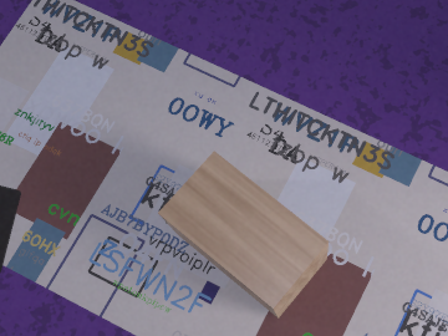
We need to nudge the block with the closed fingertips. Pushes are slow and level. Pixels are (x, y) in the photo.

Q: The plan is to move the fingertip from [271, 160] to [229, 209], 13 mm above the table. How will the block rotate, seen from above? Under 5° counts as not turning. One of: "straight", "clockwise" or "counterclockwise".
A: counterclockwise
